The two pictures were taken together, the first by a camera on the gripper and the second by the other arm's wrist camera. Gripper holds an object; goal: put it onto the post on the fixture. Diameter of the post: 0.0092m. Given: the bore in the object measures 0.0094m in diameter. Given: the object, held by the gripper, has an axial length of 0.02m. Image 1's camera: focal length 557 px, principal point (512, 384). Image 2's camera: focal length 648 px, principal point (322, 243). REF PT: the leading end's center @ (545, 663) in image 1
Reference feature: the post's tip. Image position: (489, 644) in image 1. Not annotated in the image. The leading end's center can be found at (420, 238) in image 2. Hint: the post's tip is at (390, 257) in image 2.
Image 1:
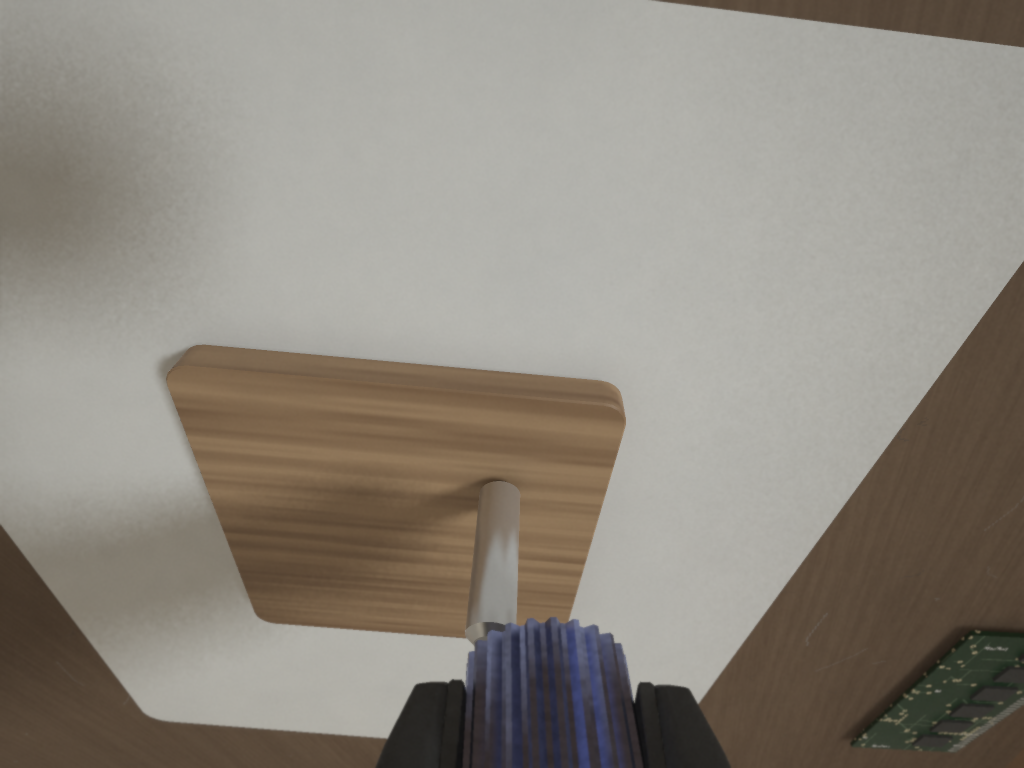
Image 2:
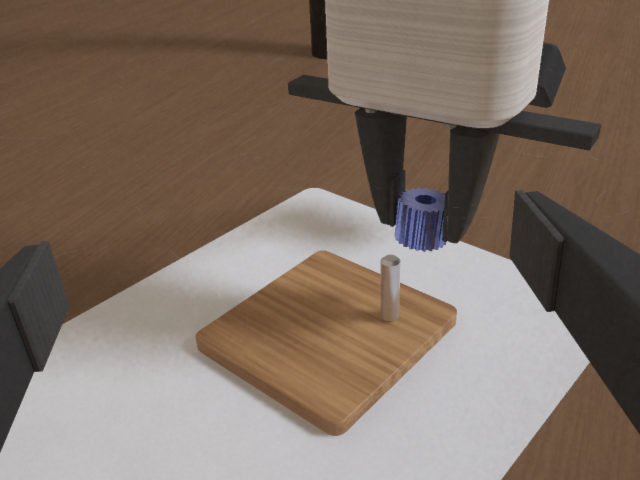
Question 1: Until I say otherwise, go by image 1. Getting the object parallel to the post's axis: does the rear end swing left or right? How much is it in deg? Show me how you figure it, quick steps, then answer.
Leading end at (545, 663)
10 mm back along its center line: (550, 734)
If it were straight, that would be at (546, 736)
The difference has a component of 3.2 px right
At about 7.26 px/mm, that's 3.2 / 7.26 = 0.4 mm
Its rear end leans asin(0.4 / 10) = 2° that way, so its leading end points left
Answer: 2° left
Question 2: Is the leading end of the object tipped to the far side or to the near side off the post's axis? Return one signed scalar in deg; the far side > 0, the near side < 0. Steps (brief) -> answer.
If it were straight, the object would be seen about 65° from end-on
It's seen about 61° from end-on
Its rear end leans 65 - 61 = 4° to the near side, so its leading end points to the far side
Answer: 4
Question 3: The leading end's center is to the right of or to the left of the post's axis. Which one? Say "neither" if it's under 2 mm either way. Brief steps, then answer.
Leading end at (545, 663), post at (489, 644)
Gap along the axis ≈ 8.1 mm
Pushed straight on, it lands at (545, 613)
Its miss has a component of 54.4 px right
Scale that way ≈ 5.88 px/mm
Offset = 54.4 / 5.88 = 9.3 mm
Answer: right
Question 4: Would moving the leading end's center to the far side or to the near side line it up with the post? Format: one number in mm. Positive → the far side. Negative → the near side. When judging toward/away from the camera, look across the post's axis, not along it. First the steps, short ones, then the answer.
Image 1: leading end at (545, 663), post at (489, 644)
Image 2: leading end at (420, 238), post at (390, 257)
Let g be the gap along the axis, d the offset away from image 1's camera, and s the offset to the right in image 1
s ≈ 9.3 mm
In image 1 it looks 2.1 mm out along the axis: 0.9 g + 0.44 d - 0.02 s = 2.1
In image 2 it looks 9.4 mm out along the axis: 0.83 g - 0.48 d - 0.29 s = 9.4
Solving: g = 8.1 mm, d = -11.3 mm
Answer: 11.3
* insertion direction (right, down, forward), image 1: [0.04, -0.62, 0.78]
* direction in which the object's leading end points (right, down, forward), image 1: [-0.01, -0.57, 0.82]
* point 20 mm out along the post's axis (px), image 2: (391, 220)
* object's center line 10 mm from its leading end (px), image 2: (423, 219)
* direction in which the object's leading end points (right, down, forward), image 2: [-0.03, 0.86, 0.51]
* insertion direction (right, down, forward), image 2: [0.04, 0.84, 0.54]
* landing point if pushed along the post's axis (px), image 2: (419, 252)
